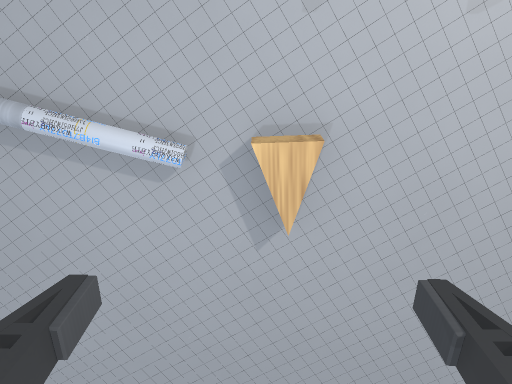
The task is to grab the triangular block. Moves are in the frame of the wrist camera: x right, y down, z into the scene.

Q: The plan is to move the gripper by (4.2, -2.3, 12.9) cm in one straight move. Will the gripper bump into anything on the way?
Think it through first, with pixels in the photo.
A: Path of the gripper's tip: (257, 291) to (325, 194)
Height above the table: 16.3 cm to 3.4 cm
Nothing is in the way.
Answer: No.
